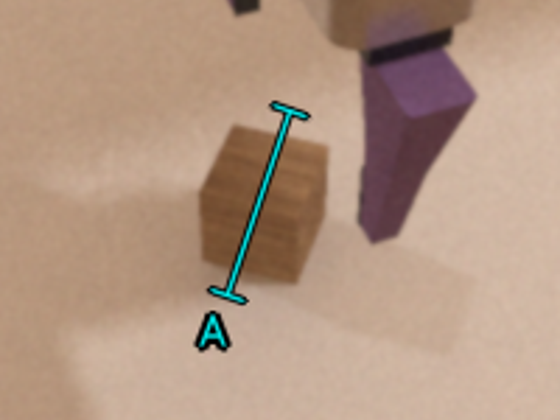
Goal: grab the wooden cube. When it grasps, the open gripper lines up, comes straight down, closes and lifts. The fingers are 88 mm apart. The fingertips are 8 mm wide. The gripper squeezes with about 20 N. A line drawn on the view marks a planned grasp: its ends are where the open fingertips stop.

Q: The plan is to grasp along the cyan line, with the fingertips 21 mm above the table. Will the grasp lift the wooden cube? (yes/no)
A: yes
